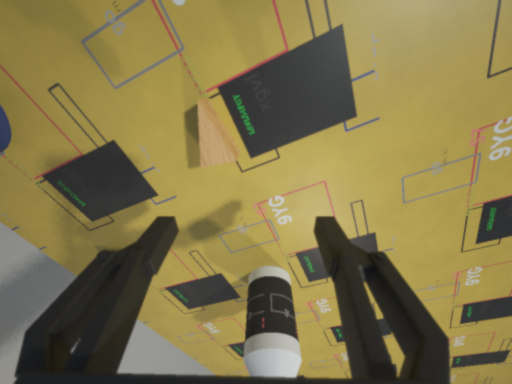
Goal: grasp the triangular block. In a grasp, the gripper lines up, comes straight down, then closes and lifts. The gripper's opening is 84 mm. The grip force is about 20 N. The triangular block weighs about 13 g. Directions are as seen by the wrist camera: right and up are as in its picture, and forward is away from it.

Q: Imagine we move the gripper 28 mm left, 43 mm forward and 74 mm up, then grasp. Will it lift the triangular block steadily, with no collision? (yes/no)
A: yes
